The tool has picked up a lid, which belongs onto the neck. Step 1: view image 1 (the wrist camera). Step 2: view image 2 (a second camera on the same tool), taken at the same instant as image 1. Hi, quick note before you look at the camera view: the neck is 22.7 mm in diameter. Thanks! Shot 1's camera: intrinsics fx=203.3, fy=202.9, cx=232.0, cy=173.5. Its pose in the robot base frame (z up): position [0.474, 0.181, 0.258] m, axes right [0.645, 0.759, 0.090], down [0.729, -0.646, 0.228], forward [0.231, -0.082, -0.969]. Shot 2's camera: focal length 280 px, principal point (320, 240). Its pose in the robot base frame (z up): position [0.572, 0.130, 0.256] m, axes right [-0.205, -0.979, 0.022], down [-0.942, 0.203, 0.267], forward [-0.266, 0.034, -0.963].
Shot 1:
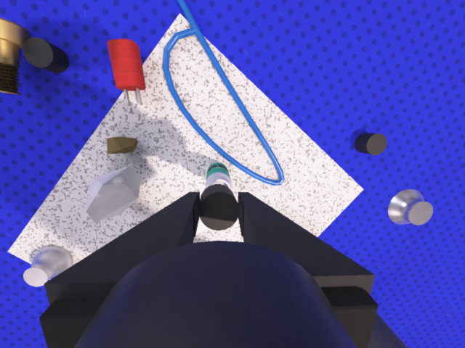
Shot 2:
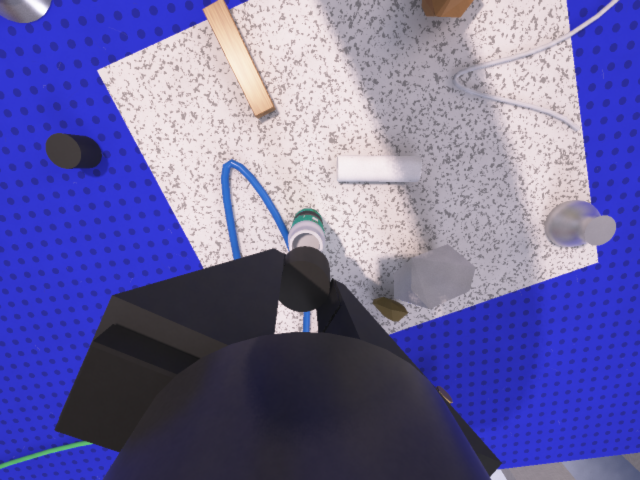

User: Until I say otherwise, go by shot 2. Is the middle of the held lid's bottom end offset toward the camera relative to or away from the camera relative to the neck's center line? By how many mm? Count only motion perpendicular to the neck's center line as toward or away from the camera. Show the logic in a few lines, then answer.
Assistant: Shot 2: leading end at (305, 269), neck at (305, 246)
Shot 1: leading end at (217, 200), neck at (219, 191)
Let g be the gap along the axis, d the offset away from shot 2's camera, and s the offset to the right in shot 2
s ≈ 1.0 mm
In shot 2 it looks 12.3 mm out along the axis: 0.29 g + 0.96 d - 0.01 s = 12.3
In shot 1 it looks 7.4 mm out along the axis: 0.31 g - 0.9 d + 0.32 s = 7.4
Solving: g = 32.0 mm, d = 3.2 mm
Final answer: 3.2 mm away

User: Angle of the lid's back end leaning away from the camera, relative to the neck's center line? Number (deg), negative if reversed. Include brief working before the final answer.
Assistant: If it were straight, the lid would be seen about 21° from end-on
It's seen about 23° from end-on
Its back end leans 23 - 21 = 2° away from the camera, so its leading end points toward the camera
Final answer: 2

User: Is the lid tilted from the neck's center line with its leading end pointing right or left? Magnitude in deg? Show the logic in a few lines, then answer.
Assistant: Leading end at (305, 269)
20 mm back along its center line: (302, 284)
If it were straight, that would be at (304, 284)
The difference has a component of 2.3 px left
At about 2.07 px/mm, that's 2.3 / 2.07 = 1.1 mm
Its back end leans asin(1.1 / 20) = 3° that way, so its leading end points right
Final answer: 3° right
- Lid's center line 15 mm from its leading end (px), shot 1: (218, 207)
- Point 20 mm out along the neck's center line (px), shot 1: (219, 198)
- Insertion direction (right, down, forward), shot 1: [-0.09, -0.23, 0.97]
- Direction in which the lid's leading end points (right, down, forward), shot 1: [-0.13, -0.19, 0.97]
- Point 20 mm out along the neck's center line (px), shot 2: (304, 256)
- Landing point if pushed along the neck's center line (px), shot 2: (306, 251)
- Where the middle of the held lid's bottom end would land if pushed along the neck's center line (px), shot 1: (216, 188)
